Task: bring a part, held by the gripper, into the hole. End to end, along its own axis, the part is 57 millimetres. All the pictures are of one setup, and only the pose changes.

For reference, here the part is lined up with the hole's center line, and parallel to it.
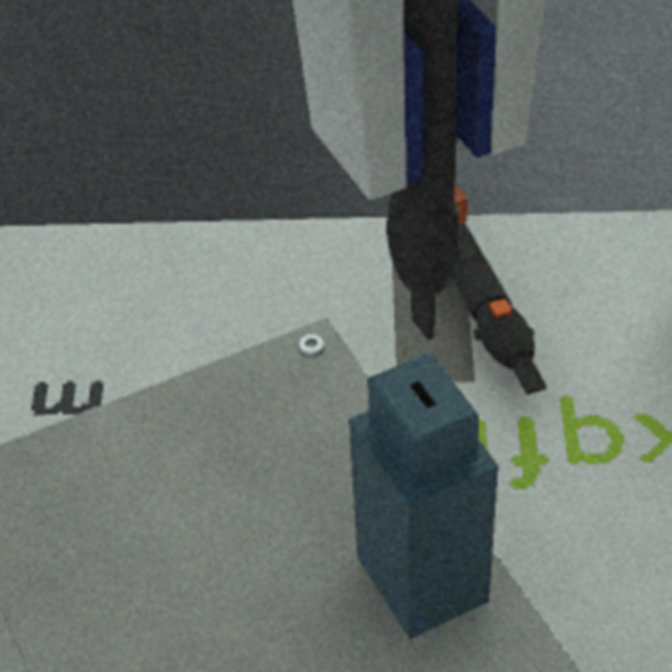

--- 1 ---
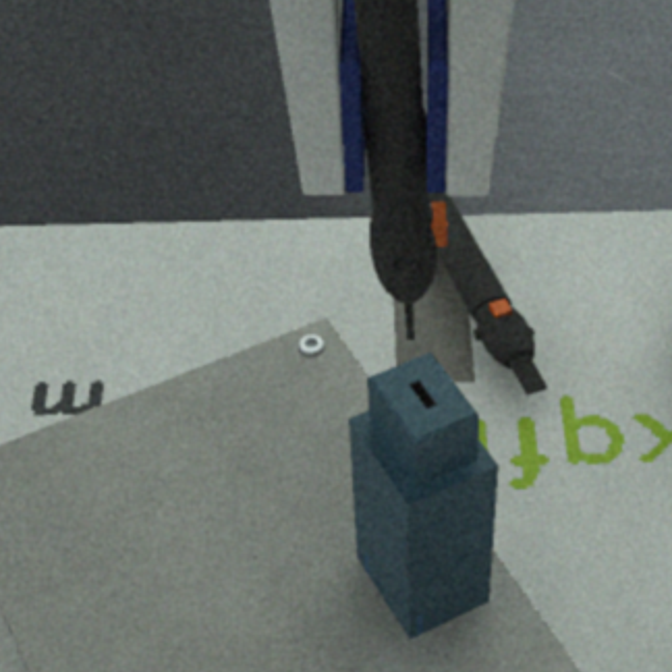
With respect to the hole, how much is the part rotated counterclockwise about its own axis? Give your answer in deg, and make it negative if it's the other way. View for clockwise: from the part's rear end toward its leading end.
-28.4

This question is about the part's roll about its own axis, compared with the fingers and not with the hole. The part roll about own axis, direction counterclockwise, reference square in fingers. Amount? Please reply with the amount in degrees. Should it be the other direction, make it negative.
+1.0

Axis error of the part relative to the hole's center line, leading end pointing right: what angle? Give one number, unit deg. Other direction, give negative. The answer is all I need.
+2.3

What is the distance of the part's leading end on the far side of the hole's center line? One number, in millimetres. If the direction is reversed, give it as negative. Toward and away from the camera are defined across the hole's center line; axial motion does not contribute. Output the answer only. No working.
0

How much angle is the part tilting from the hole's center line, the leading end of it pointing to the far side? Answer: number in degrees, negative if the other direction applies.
+6.8

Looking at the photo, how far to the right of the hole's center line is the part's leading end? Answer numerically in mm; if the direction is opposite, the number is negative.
-1
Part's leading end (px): (410, 326)
